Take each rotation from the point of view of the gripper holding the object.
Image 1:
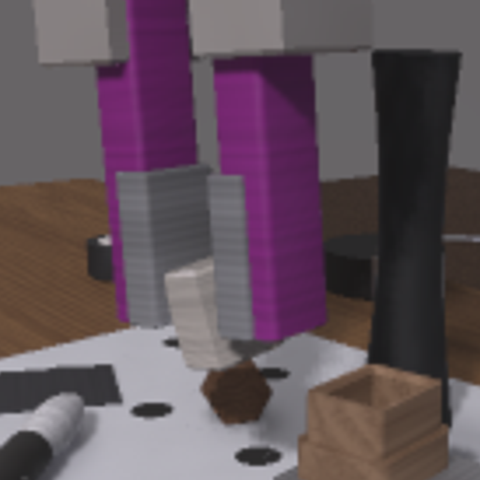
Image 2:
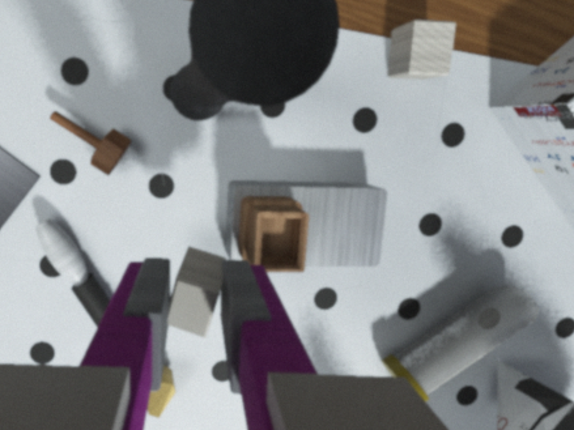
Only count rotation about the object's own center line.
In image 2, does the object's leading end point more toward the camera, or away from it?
Away

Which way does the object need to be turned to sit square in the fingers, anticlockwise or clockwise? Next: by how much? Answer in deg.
13 degrees anticlockwise

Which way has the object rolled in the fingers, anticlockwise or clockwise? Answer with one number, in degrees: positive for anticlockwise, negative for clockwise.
-13
